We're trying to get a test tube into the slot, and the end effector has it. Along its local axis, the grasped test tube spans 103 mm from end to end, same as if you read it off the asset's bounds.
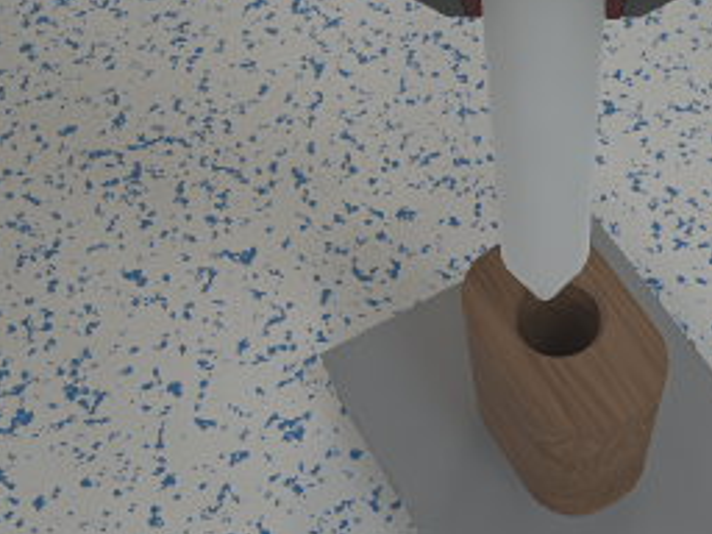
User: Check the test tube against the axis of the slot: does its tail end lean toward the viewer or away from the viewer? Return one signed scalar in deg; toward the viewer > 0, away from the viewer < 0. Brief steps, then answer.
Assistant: If it were straight, the test tube would be seen about 31° from end-on
It's seen about 32° from end-on
Its tail end leans 32 - 31 = 1° away from the viewer, so its tip points toward the viewer
Answer: -1
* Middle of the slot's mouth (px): [558, 316]
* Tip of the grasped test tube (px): [544, 291]
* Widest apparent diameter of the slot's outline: 87 px
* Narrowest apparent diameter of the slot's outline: 75 px
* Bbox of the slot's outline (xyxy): [515, 279, 601, 354]
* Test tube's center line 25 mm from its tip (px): [544, 205]
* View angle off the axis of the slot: 30 degrees
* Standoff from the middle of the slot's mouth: 8.8 mm
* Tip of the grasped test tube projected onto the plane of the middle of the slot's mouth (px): [545, 315]
